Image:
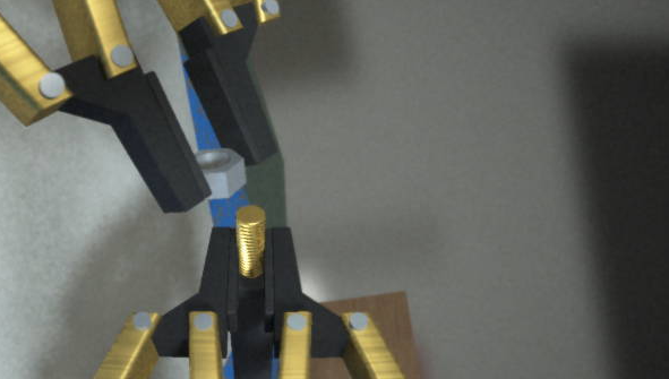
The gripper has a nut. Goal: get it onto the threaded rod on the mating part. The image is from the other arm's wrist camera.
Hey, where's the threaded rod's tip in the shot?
(250, 214)

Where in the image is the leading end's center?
(215, 186)

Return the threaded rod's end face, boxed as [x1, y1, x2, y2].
[235, 204, 264, 224]

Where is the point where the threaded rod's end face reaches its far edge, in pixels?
(249, 204)

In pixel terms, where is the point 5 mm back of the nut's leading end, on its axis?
(212, 167)

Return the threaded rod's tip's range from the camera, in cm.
11.4 cm

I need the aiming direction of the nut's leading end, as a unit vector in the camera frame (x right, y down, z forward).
[0.08, 0.82, 0.57]

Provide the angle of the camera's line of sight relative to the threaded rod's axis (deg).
48°

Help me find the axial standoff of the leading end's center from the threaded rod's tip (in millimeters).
11.9 mm

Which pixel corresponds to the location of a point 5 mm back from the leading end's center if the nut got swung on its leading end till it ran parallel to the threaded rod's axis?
(214, 169)

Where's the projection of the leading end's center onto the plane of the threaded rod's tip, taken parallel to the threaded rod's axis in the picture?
(218, 222)

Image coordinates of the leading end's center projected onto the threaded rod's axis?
(249, 177)

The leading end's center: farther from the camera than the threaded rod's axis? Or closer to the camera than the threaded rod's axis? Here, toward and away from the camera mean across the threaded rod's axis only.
Closer

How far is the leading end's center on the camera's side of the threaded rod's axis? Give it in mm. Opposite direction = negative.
2.6

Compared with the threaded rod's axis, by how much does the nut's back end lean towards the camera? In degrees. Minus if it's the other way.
-9

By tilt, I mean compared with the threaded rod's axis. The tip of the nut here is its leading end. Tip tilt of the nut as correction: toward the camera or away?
As correction, the tip should be tilted 9° away from the camera.

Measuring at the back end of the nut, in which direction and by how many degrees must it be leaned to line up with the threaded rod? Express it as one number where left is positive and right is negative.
-4°

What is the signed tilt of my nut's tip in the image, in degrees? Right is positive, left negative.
4°
